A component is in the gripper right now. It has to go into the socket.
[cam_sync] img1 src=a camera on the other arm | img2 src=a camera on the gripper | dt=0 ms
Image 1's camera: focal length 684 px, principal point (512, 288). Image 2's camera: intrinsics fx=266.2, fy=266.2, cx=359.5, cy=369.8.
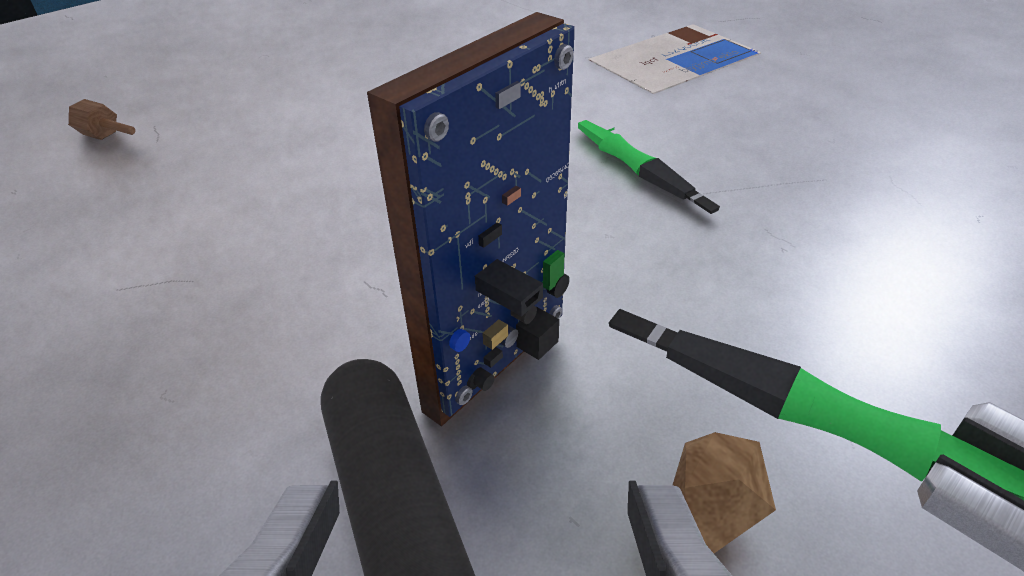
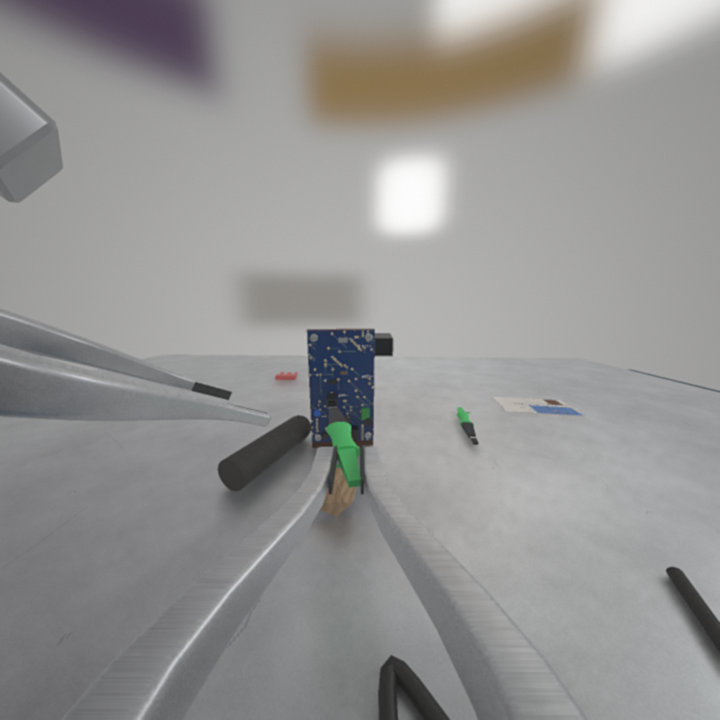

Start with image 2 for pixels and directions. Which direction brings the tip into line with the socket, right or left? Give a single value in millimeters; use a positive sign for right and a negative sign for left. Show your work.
Tip at (331, 403), socket at (331, 402)
Gap along the axis ≈ 23.8 mm
Pushed straight in, it lands at (331, 392)
Its miss has a component of 0.6 px left
Scale that way ≈ 1.28 px/mm
Offset = 0.6 / 1.28 = 0.5 mm
Final answer: 0.5

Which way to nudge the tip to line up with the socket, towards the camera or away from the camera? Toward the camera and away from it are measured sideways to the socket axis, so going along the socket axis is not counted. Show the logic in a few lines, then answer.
Image 2: tip at (331, 403), socket at (331, 402)
Image 1: tip at (613, 318), socket at (532, 299)
Let g be the gap along the axis, d the offset away from image 2's camera, and s the offset to the right in image 2
s ≈ -0.4 mm
In image 2 it looks 0.6 mm out along the axis: 0.34 g + 0.94 d = 0.6
In image 1 it looks 18.4 mm out along the axis: 0.89 g + 0.33 d + 0.31 s = 18.4
Solving: g = 23.8 mm, d = -8.0 mm
Final answer: Away

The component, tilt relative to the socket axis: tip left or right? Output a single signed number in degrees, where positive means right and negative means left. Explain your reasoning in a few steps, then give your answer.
Tip at (331, 403)
50 mm back along its center line: (341, 436)
If it were straight, that would be at (330, 437)
The difference has a component of 11.0 px right
At about 1.95 px/mm, that's 11.0 / 1.95 = 5.6 mm
Its rear end leans asin(5.6 / 50) = 6° that way, so its tip points left
Final answer: -6
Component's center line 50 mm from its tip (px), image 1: (839, 413)
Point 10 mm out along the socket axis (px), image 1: (563, 317)
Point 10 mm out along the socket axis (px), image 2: (331, 407)
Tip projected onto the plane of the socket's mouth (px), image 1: (532, 275)

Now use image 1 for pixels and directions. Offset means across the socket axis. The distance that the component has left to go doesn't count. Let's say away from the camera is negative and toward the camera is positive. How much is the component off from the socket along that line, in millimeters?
+6.1 mm

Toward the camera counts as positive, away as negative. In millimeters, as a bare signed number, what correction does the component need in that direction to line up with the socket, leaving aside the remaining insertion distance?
-6.1
